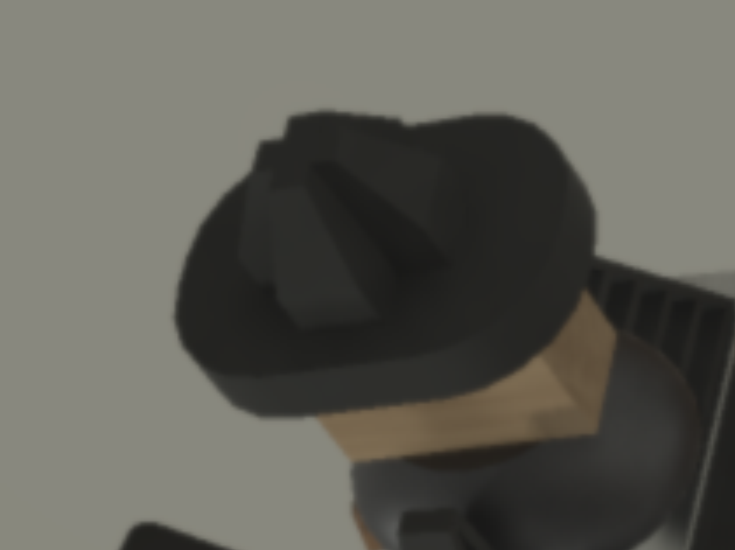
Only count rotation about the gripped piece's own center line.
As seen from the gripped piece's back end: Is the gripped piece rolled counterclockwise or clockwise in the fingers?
clockwise
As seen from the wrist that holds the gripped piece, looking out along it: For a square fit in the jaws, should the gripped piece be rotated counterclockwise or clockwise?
counterclockwise
